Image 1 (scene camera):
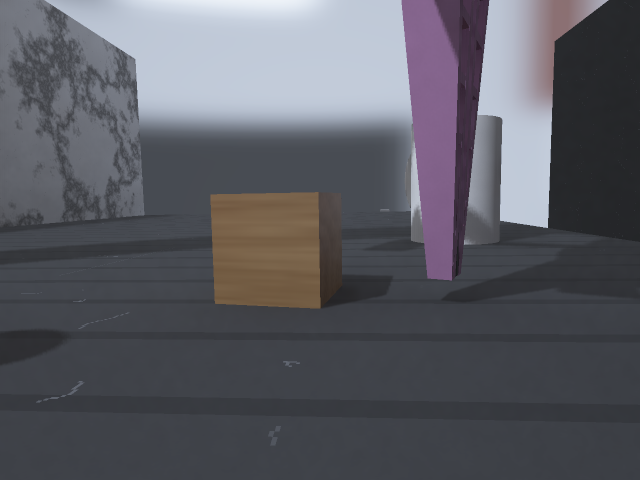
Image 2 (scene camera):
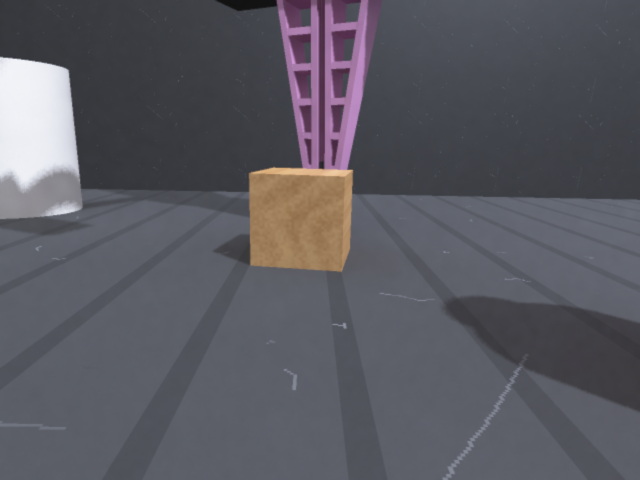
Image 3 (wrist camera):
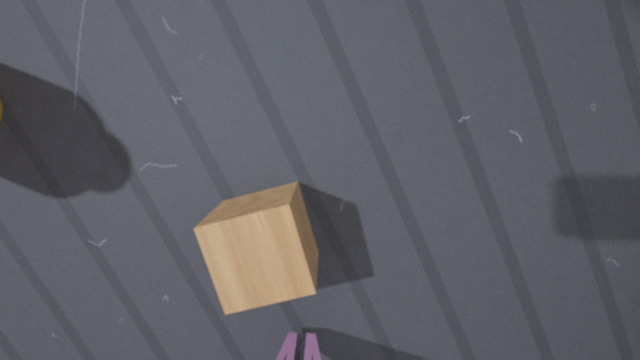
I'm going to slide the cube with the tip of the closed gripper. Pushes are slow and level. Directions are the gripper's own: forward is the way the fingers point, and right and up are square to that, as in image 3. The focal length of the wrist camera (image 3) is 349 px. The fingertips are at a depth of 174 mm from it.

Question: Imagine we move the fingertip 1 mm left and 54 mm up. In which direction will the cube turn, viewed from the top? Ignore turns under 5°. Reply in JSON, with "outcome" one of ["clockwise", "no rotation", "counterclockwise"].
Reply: {"outcome": "counterclockwise"}
